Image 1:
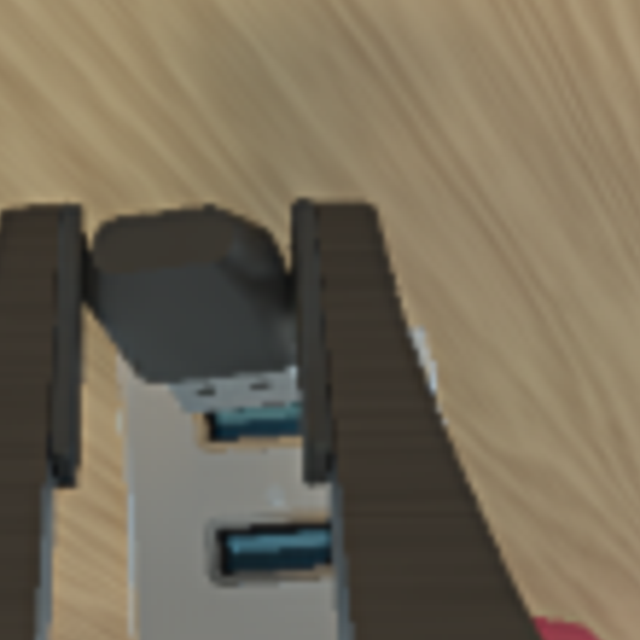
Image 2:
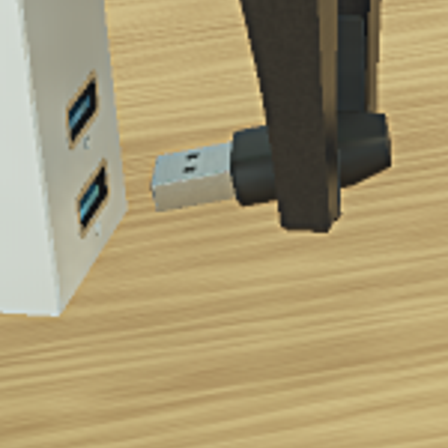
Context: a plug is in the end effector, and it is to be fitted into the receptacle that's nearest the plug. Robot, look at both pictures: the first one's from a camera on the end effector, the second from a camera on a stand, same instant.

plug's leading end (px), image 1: [243, 386]
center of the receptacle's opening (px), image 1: [265, 417]
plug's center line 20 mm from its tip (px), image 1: [200, 308]
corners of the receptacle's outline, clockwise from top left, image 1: [203, 400], [322, 391], [328, 434], [207, 443]
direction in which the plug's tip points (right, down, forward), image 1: [0.23, 0.49, 0.84]
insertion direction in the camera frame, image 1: [0.02, 0.64, 0.77]
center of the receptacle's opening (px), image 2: [93, 197]
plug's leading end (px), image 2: [156, 184]
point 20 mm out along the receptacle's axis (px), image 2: [224, 204]
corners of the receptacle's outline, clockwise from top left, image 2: [104, 164], [107, 194], [82, 232], [78, 201]
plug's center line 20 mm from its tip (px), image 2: [290, 158]
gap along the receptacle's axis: 9 mm
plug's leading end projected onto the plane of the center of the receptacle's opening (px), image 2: [97, 181]
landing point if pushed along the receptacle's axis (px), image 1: [242, 431]
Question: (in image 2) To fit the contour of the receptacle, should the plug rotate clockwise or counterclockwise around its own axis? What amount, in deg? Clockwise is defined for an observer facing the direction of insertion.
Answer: 4° counterclockwise
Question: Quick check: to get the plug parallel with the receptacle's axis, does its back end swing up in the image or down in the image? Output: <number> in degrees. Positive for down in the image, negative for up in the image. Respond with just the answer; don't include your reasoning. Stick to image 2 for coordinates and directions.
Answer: 13
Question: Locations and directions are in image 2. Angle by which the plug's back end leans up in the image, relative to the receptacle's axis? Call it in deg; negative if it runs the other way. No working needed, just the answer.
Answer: 13
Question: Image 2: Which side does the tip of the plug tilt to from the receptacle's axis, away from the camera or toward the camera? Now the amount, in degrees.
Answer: 8° toward
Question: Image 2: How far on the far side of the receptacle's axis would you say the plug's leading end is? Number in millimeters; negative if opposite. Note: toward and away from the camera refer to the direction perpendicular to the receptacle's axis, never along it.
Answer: 2
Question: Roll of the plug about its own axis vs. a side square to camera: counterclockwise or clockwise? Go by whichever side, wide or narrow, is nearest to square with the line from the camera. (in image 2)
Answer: counterclockwise
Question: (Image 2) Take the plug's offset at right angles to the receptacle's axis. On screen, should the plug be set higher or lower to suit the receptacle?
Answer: lower
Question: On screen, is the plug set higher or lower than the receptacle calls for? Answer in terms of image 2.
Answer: higher
